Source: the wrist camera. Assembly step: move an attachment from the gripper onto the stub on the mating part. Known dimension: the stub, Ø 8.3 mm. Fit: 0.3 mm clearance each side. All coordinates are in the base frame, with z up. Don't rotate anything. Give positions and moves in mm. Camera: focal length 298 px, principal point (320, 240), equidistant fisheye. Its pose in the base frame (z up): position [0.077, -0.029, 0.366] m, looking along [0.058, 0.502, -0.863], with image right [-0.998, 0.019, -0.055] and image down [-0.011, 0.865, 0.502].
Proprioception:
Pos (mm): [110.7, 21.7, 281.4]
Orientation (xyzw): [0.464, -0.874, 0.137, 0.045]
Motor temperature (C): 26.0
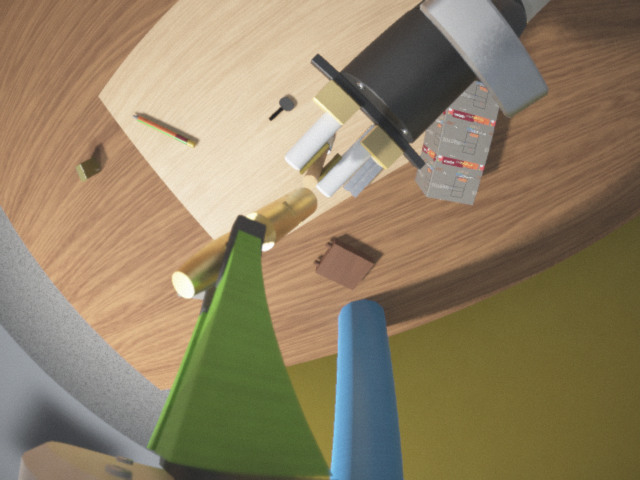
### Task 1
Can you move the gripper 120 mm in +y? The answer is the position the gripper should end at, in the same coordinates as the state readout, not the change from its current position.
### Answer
[110.7, 141.7, 281.4]

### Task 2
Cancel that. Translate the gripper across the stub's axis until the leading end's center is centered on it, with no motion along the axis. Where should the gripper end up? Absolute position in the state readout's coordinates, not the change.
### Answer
[110.0, 18.0, 281.9]
